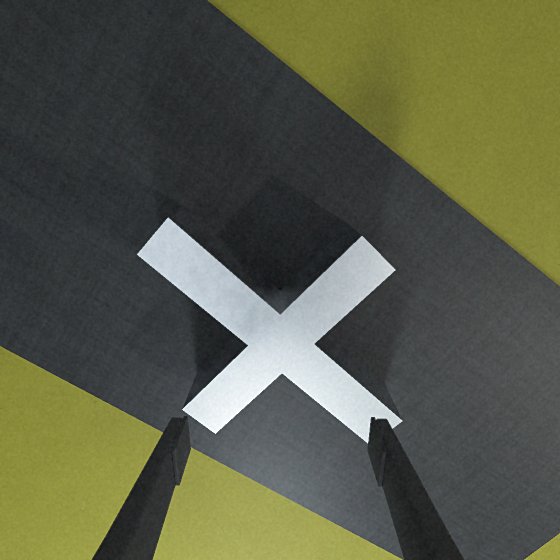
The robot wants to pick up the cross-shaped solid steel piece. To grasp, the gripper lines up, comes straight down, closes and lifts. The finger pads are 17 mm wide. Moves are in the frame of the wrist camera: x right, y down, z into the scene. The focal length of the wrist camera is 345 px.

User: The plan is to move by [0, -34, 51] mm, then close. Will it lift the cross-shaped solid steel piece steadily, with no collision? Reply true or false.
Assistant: true

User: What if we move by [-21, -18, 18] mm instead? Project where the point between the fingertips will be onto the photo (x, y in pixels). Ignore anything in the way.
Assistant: [233, 378]

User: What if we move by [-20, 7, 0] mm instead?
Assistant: [230, 450]

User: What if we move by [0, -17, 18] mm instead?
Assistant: [279, 379]

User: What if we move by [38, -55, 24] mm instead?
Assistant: [357, 296]
